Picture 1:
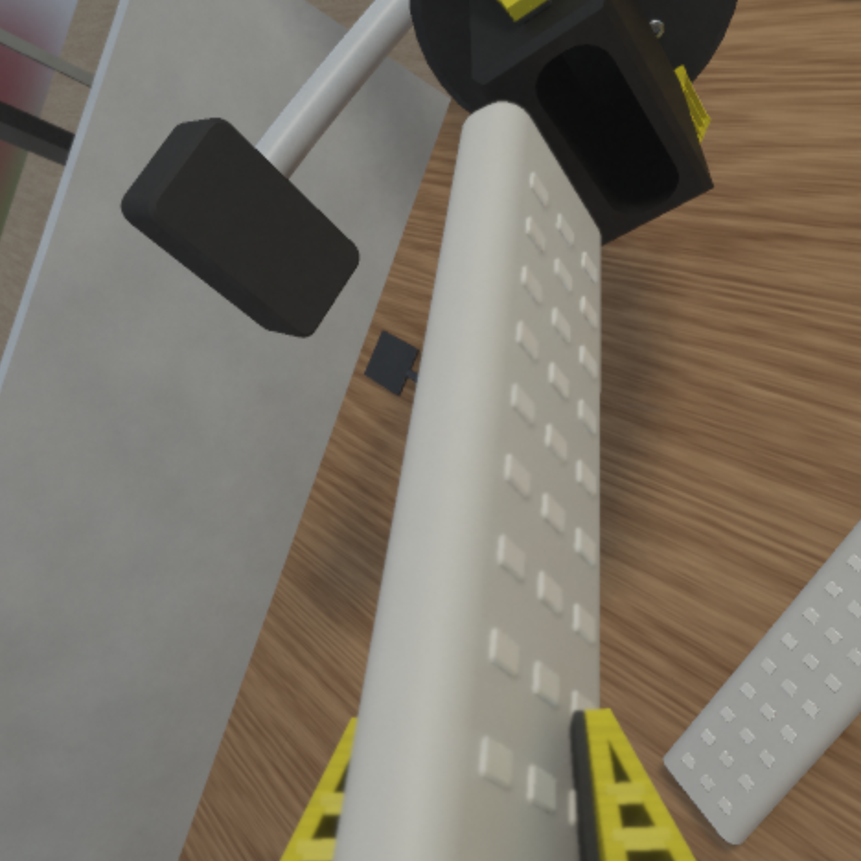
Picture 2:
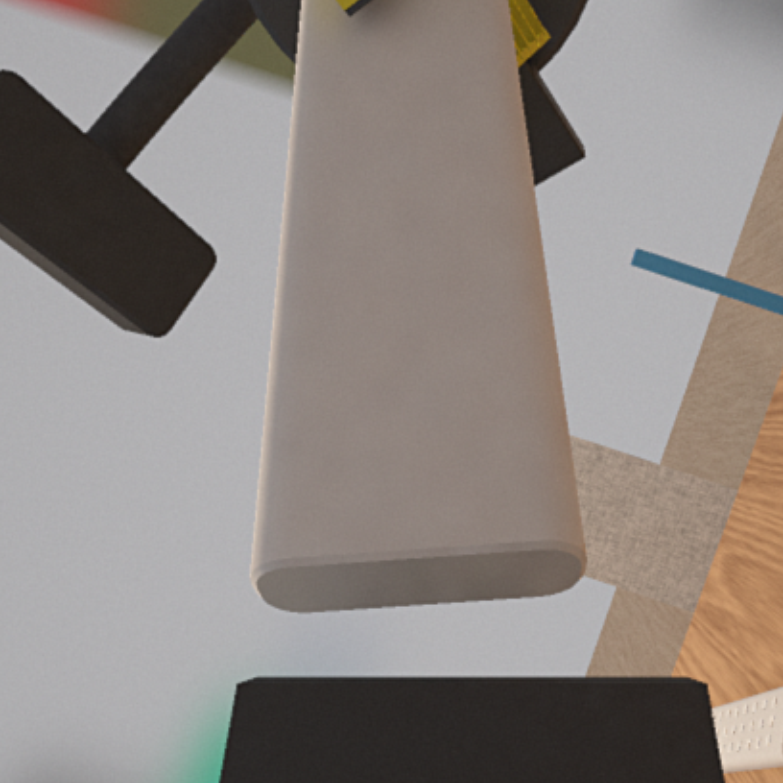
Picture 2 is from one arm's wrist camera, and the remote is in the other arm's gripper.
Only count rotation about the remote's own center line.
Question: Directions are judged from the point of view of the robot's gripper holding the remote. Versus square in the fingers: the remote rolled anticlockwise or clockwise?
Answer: anticlockwise

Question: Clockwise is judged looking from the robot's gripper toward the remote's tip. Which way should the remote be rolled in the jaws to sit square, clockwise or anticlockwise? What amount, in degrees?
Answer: clockwise, 31°

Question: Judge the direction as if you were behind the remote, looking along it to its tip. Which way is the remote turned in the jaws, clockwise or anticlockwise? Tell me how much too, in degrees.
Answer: anticlockwise, 31°
